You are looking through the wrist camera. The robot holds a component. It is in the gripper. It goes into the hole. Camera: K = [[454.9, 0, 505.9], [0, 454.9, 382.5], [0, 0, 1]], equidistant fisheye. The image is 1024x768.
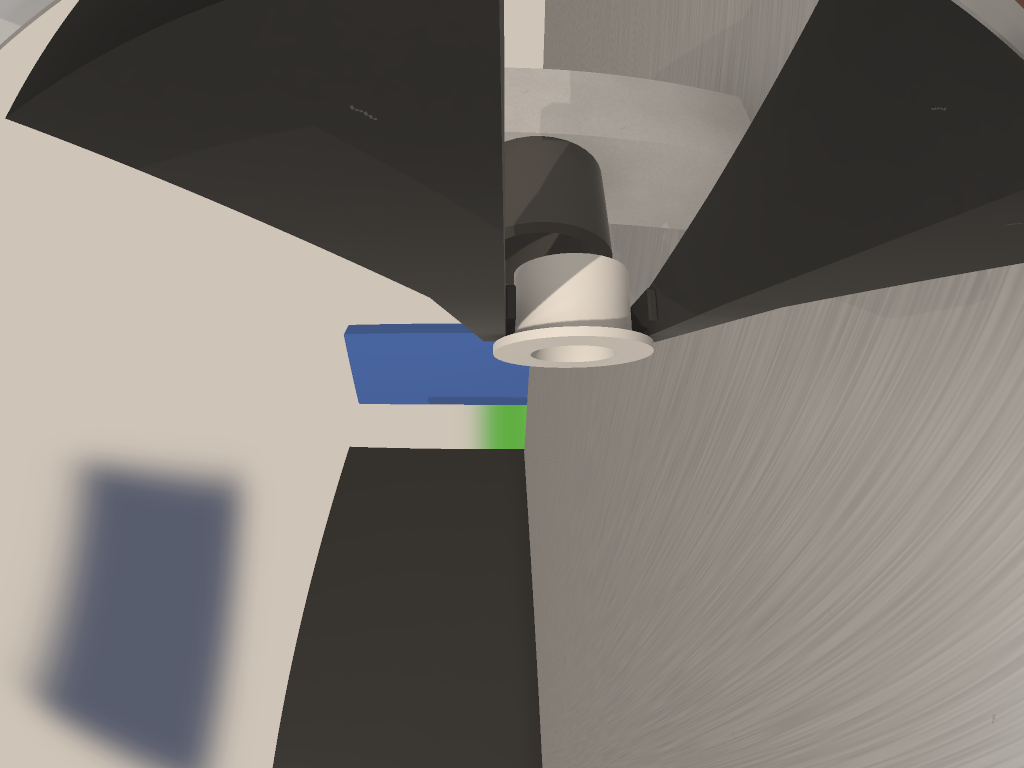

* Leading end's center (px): (570, 275)
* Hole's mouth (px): (539, 263)
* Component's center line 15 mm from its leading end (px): (573, 334)
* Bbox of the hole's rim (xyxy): [483, 232, 595, 288]
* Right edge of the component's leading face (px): (627, 275)
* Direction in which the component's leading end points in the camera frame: [0.00, -0.99, 0.13]
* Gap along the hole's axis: 5.5 mm
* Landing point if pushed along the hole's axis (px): (569, 256)
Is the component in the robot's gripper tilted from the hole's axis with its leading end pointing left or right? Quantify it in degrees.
1.1° right
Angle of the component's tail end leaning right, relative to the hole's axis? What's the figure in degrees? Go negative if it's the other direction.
-1.1
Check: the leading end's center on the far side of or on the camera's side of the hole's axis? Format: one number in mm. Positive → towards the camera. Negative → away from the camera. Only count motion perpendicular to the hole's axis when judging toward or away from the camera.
2.5
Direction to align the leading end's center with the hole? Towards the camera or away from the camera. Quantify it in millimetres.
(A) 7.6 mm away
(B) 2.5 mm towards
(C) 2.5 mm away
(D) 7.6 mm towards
C
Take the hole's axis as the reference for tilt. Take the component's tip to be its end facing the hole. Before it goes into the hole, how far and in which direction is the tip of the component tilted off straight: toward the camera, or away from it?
7.0° toward the camera
